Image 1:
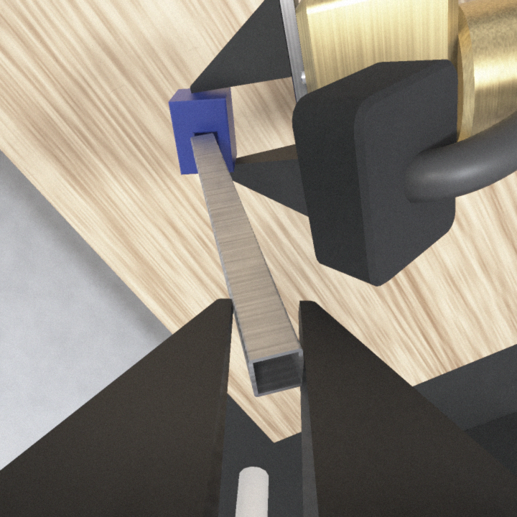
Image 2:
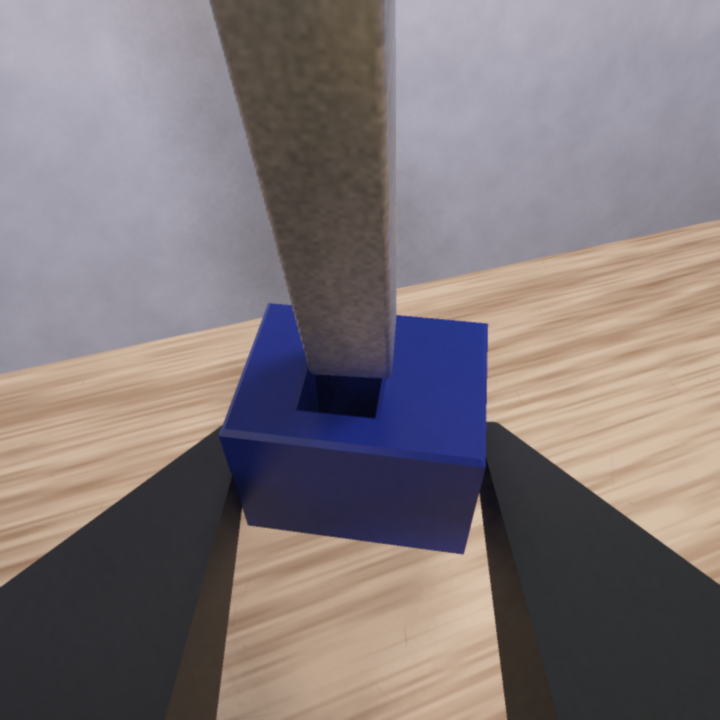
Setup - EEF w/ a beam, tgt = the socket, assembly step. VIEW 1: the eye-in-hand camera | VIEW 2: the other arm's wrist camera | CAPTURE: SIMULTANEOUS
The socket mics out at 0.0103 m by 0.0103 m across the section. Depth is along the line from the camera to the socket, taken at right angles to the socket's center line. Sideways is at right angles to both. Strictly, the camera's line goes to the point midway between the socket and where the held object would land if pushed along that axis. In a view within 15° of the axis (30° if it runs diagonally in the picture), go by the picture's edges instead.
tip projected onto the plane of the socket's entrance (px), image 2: (355, 381)
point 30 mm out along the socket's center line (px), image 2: (329, 179)
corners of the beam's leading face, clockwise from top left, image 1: (190, 137), (213, 132), (217, 155), (194, 159)
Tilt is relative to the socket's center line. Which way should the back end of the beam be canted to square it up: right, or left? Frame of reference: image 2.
It should be canted right.
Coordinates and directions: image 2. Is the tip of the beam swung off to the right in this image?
Yes.
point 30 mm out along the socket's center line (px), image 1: (197, 169)
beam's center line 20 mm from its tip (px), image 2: (340, 232)
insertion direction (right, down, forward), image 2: [0.02, 0.67, 0.74]
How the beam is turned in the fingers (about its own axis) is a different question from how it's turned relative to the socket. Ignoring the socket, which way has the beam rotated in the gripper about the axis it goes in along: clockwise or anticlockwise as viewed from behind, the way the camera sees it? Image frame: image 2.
anticlockwise
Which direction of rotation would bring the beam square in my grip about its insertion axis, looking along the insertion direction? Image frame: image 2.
Clockwise
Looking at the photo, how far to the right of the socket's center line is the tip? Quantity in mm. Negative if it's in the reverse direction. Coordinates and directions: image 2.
1.7
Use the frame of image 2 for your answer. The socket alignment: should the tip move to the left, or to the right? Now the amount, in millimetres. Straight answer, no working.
1.7 mm left
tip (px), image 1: (203, 146)
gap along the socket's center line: 7.9 mm
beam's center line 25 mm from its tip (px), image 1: (210, 167)
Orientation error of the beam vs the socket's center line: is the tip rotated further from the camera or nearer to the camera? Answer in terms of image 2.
further
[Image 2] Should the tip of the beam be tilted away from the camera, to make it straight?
No
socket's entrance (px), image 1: (207, 144)
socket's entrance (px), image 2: (342, 380)
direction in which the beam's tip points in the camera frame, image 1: [-0.21, -0.53, 0.82]
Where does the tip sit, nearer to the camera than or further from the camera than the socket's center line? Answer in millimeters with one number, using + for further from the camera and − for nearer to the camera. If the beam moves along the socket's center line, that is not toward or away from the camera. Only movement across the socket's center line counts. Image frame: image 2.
-0.3
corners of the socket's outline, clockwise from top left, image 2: (312, 348), (385, 356), (375, 415), (295, 406)
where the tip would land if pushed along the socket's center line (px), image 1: (206, 140)
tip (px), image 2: (353, 340)
